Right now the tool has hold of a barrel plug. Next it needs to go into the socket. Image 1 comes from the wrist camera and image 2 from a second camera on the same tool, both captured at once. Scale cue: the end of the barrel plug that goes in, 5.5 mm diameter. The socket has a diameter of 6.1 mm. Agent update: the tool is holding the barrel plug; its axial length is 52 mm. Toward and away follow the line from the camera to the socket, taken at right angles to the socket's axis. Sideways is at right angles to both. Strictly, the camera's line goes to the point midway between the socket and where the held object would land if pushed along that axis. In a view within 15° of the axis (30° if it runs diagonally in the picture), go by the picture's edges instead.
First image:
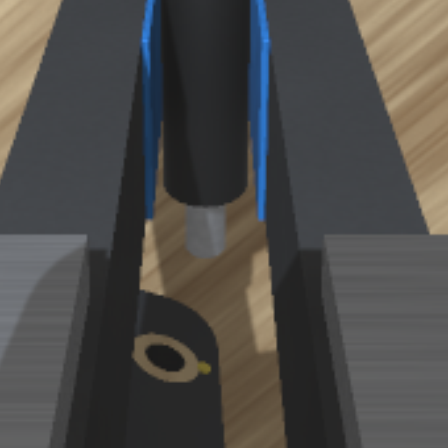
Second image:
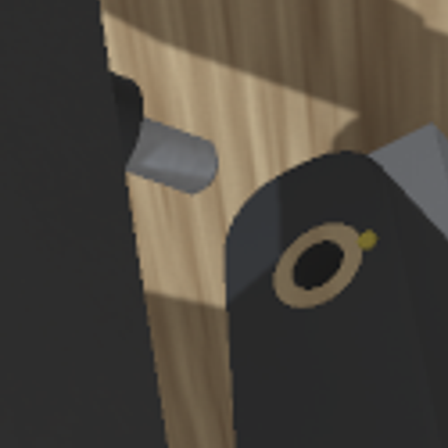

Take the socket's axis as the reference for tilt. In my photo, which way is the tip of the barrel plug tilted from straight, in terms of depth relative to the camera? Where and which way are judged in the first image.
Away from the camera
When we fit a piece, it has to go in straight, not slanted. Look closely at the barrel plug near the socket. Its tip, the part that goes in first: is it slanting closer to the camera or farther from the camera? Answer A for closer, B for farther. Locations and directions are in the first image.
B
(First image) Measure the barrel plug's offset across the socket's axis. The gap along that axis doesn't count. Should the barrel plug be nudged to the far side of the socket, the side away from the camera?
Yes
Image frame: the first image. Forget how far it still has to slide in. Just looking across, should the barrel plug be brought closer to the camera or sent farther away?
farther away
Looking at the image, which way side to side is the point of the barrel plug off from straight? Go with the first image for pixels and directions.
Right
